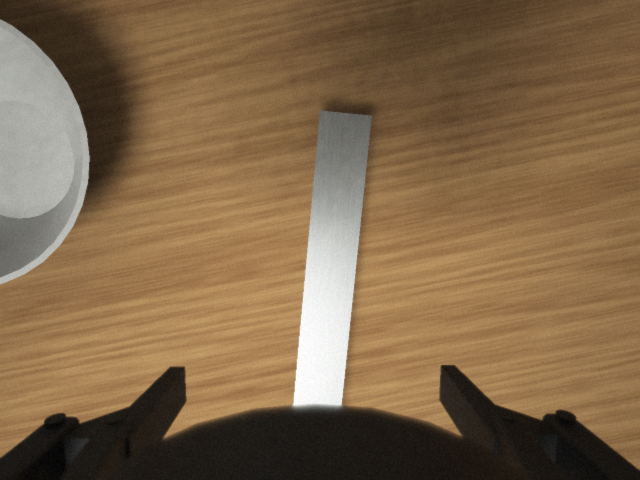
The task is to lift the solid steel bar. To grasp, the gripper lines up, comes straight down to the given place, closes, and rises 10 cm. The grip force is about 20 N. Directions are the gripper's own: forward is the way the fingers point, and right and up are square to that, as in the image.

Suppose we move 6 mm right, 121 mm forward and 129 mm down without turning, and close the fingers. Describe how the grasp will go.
It swings in the fingers, since they grip too far from its center of mass.

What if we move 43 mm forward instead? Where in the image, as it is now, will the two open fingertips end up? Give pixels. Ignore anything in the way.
(217, 338) and (409, 338)

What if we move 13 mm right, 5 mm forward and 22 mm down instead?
(226, 433) and (467, 431)

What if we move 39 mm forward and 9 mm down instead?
(215, 360) and (410, 360)

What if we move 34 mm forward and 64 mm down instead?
(216, 477) and (409, 475)

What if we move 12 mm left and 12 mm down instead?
(153, 415) and (405, 413)

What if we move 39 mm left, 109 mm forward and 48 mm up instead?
(180, 226) and (323, 227)

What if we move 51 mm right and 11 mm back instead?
(328, 399) and (601, 398)

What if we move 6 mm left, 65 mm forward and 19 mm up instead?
(217, 288) and (388, 288)
